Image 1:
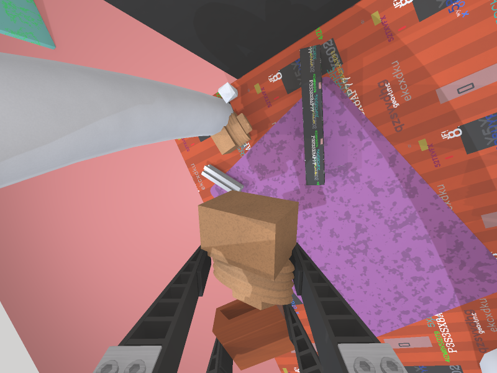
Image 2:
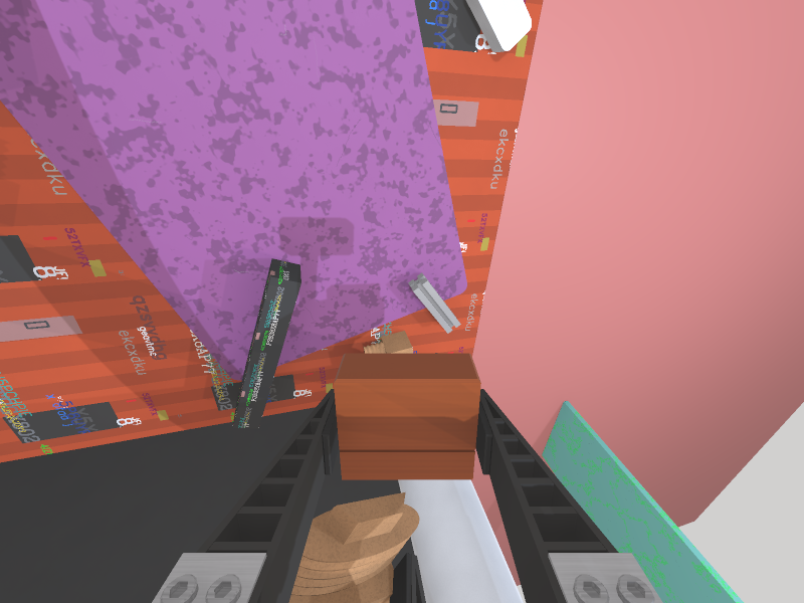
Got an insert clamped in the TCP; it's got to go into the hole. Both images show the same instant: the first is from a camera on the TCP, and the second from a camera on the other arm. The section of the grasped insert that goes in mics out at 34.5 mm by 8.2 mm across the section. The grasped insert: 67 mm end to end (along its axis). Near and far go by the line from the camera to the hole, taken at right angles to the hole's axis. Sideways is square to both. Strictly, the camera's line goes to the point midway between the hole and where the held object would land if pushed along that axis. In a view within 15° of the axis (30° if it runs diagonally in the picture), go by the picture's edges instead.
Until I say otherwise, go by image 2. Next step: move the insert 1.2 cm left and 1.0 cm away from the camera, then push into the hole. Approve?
Not yet. That move goes the wrong way. Swing the insert's rear end 27° right and 2° towards the camera, pivoting on its leading end. Roll it 30° counterclockwise, as seen from its rear end. Move the insert 1.2 cm right and 1.0 cm away from the camera. Then guide it straight in.
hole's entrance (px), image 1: [243, 306]
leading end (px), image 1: [249, 299]
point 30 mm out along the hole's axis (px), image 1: [223, 276]
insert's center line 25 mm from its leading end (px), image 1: [249, 266]
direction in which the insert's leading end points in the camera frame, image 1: [0.00, 0.96, 0.26]
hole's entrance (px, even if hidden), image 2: [407, 459]
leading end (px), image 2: [377, 507]
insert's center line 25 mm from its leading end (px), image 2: [351, 546]
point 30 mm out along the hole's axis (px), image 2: [407, 513]
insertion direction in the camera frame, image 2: [0.00, -0.94, -0.34]
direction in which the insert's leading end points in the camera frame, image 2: [0.46, -0.83, -0.31]
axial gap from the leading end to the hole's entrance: 1.3 cm
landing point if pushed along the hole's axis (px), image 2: [376, 482]
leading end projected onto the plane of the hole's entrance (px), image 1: [258, 313]

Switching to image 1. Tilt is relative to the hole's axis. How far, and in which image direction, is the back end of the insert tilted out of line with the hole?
25° to the right

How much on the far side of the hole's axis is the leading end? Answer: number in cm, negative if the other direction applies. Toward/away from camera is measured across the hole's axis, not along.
-1.5

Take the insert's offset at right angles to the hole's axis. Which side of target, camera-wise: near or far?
Near.
